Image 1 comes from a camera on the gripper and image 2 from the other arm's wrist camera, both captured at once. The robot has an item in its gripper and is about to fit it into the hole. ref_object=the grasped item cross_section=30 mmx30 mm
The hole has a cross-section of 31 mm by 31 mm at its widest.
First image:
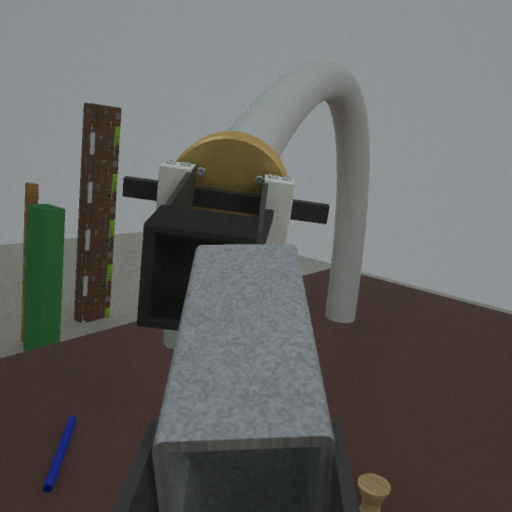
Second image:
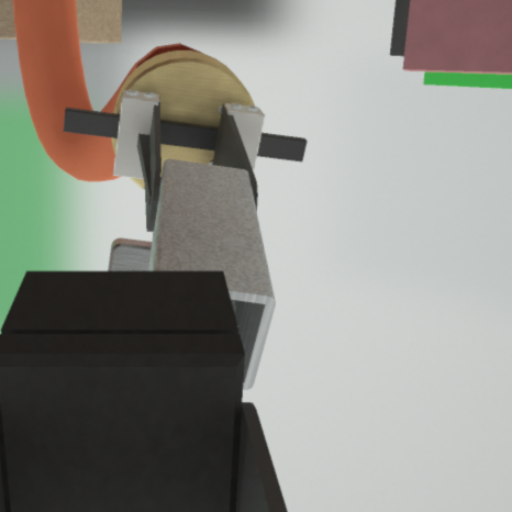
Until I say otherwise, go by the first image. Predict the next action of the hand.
Tilt the item's tail end 5 degrees left and 7 degrees towards the camera, pivoting on its leading end. Twist it 8 degrees clockwise, as seen from its tail end. Shift the item 17 mm left and 12 mm away from the camera. Then guide it straight in.
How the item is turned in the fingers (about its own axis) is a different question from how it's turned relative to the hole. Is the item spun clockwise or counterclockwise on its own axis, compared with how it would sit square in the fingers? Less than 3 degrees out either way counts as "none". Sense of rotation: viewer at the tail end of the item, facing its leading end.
none
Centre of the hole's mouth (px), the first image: (195, 283)
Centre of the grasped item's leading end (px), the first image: (247, 288)
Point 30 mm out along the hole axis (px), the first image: (179, 323)
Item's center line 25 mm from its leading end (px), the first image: (246, 338)
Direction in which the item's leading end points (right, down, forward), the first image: [-0.07, -0.41, 0.91]
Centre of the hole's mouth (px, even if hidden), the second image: (126, 354)
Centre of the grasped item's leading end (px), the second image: (203, 337)
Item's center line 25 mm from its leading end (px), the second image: (202, 278)
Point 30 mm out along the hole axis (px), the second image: (130, 284)
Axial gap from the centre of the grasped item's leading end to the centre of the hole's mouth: 21 mm
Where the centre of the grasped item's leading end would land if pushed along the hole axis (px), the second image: (212, 393)
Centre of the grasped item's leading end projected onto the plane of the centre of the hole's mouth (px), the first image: (250, 264)
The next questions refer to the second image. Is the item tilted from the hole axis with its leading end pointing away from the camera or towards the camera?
Away
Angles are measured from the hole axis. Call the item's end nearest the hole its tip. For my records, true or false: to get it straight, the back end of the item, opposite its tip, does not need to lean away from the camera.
False
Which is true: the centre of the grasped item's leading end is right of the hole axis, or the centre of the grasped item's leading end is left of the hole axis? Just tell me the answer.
Right
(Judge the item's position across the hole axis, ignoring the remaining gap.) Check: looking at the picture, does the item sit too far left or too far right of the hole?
Too far right
